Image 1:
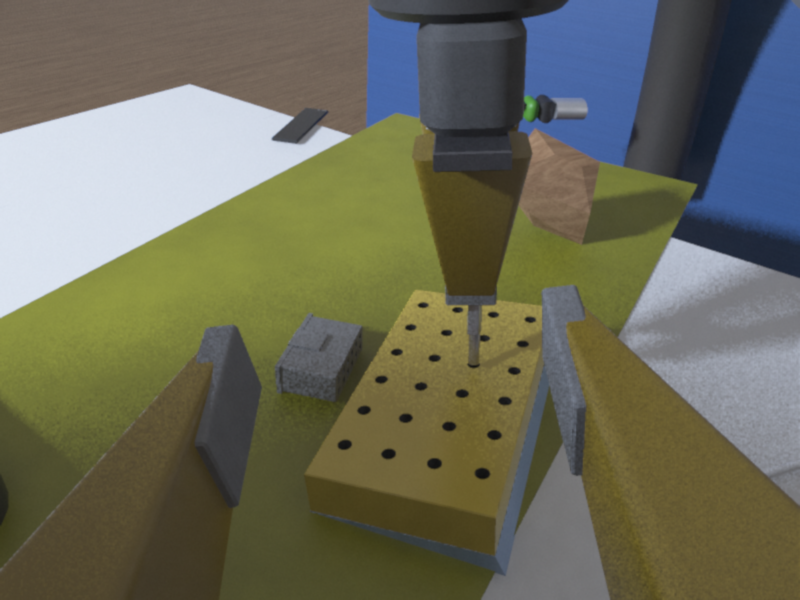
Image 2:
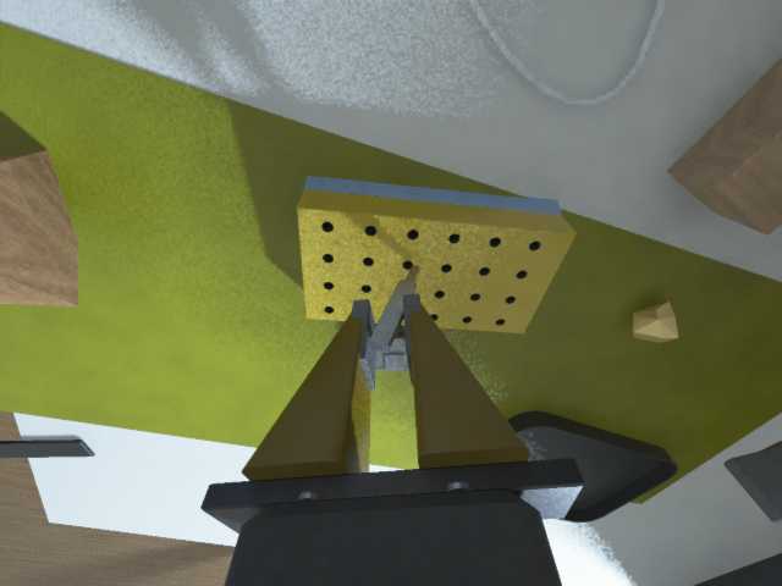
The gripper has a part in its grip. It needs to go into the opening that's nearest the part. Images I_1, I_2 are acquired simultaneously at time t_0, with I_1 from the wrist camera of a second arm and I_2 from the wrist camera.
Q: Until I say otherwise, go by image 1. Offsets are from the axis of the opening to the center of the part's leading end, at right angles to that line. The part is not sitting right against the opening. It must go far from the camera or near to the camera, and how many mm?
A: Far from the camera, by 3.6 mm.
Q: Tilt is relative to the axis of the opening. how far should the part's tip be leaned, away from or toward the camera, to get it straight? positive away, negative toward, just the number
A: +19°
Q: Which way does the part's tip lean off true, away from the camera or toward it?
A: Toward
